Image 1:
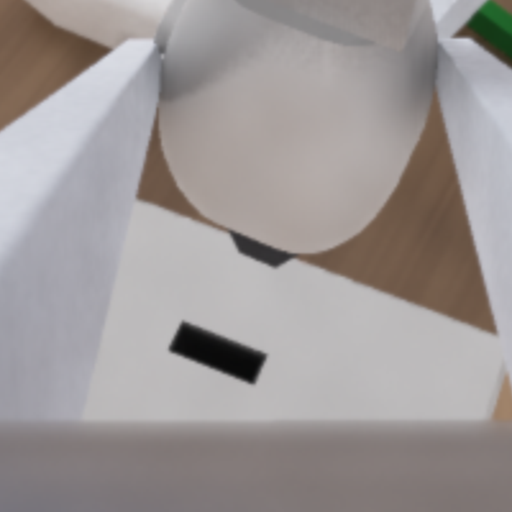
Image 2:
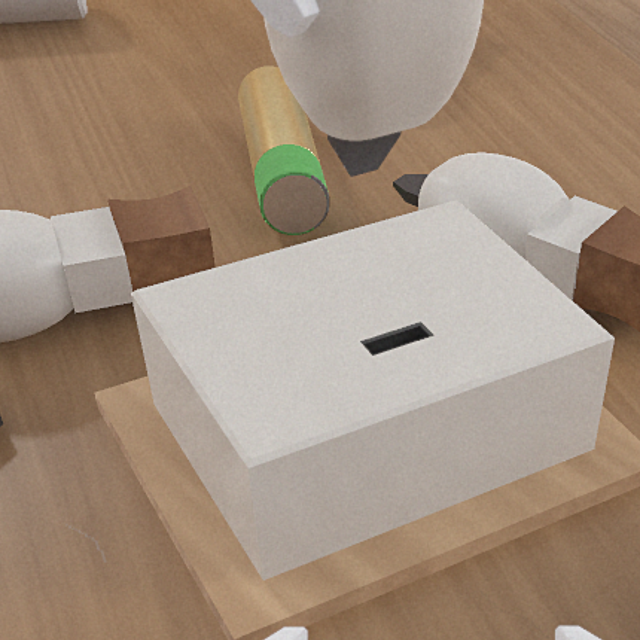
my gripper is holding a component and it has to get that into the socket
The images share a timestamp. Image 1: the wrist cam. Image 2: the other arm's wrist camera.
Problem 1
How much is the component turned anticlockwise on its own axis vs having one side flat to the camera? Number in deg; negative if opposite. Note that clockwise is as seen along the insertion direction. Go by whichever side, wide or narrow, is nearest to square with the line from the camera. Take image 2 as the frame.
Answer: +28
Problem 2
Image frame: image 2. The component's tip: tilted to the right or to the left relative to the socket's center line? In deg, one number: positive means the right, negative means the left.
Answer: -4
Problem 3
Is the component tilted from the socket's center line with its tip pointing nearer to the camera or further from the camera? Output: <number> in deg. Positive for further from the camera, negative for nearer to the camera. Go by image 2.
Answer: +11
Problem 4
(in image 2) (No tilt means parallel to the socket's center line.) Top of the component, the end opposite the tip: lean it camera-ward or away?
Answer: Away
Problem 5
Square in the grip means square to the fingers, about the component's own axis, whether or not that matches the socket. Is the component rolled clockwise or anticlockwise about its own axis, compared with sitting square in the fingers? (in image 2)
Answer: clockwise
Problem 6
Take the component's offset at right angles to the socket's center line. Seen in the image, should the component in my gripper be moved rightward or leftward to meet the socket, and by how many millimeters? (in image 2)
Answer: Rightward, 4.5 mm
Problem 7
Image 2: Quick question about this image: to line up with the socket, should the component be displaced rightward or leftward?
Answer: It should be displaced rightward.
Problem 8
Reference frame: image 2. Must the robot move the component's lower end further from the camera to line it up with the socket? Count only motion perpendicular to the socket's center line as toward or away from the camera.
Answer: yes
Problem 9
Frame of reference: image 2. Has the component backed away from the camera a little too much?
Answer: No
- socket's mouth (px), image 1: (217, 352)
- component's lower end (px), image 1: (259, 256)
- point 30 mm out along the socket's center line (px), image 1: (223, 210)
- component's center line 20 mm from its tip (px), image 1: (291, 111)
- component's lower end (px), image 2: (362, 170)
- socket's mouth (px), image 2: (397, 338)
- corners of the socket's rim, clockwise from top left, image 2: (363, 342), (420, 323), (430, 334), (373, 353)
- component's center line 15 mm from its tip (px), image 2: (368, 63)
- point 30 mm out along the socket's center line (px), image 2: (398, 140)
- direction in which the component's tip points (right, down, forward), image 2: [-0.09, 0.53, 0.84]
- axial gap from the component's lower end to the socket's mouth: 0.0265 m
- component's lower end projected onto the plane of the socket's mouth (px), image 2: (366, 342)
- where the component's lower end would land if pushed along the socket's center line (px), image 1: (250, 378)
